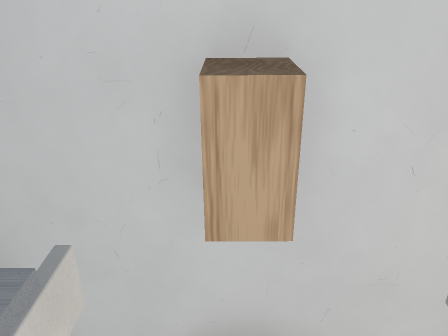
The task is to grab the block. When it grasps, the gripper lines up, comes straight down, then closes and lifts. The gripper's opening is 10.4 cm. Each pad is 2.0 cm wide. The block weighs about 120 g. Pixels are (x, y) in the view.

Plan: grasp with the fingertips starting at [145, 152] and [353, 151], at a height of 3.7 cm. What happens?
It's held firmly, and lifts cleanly.
